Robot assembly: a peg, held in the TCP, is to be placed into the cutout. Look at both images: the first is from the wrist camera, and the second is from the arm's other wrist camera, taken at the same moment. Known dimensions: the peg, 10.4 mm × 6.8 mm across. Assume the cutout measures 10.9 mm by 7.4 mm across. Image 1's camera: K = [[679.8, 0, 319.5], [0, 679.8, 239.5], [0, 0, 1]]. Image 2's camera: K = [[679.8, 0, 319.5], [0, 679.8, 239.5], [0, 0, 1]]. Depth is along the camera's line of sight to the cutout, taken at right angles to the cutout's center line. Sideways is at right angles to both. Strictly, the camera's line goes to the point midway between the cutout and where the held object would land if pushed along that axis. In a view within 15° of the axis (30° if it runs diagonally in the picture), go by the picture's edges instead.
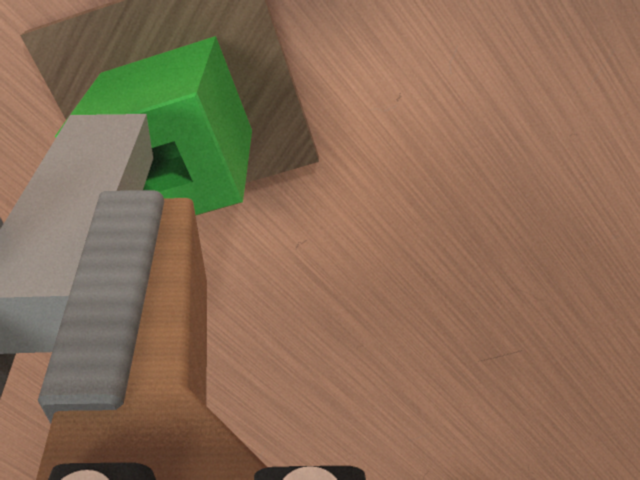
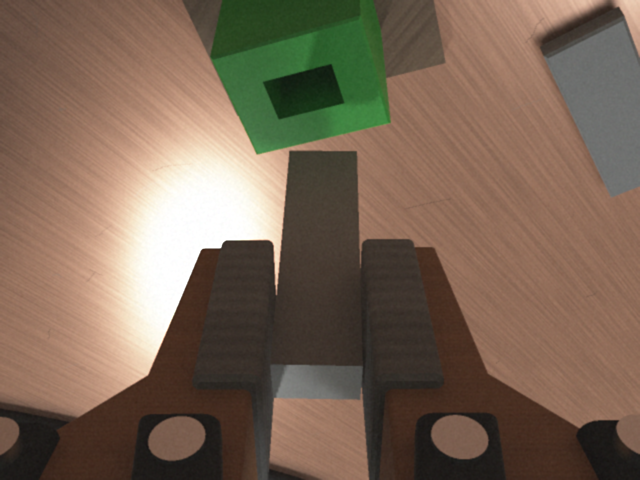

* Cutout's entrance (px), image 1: (151, 171)
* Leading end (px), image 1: (112, 137)
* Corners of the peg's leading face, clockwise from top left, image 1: (69, 115), (146, 113), (153, 158), (79, 159)
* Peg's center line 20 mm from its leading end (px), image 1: (77, 213)
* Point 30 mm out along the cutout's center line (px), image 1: (107, 285)
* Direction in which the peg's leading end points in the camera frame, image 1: [-0.05, -0.57, 0.82]
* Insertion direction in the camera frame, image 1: [-0.03, -0.54, 0.84]
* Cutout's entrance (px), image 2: (304, 92)
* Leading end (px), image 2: (323, 168)
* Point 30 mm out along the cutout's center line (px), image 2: (298, 232)
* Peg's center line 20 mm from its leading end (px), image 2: (320, 260)
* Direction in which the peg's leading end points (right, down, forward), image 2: [0.02, -0.70, 0.71]
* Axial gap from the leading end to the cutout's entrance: 7 mm
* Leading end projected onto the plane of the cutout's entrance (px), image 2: (323, 139)
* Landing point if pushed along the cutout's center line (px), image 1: (123, 117)
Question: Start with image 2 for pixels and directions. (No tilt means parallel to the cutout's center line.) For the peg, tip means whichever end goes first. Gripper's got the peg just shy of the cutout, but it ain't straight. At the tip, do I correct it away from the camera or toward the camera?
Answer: Toward
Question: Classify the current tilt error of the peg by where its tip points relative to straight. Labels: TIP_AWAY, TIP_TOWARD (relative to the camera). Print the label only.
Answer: TIP_AWAY
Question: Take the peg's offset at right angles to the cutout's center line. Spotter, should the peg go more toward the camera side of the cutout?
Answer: Yes
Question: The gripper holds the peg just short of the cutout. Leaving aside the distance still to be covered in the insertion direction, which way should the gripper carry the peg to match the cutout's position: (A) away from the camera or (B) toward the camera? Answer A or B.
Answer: B
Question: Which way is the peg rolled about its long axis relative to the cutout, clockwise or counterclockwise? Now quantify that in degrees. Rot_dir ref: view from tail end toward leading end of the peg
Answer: 17° clockwise
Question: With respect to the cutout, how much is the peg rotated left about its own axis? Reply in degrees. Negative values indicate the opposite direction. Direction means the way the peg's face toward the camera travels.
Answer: -17
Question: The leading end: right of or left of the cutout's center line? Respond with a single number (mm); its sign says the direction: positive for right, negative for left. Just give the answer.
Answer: 3
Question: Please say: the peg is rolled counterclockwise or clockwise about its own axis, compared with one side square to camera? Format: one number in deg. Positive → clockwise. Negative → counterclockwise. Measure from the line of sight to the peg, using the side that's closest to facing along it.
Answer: -1
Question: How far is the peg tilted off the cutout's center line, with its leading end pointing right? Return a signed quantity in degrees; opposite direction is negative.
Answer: 1
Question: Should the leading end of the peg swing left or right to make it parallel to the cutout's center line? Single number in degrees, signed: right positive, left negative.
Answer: -1
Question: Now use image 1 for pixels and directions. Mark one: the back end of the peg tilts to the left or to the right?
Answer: right
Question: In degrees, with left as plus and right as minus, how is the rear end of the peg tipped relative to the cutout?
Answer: -2°
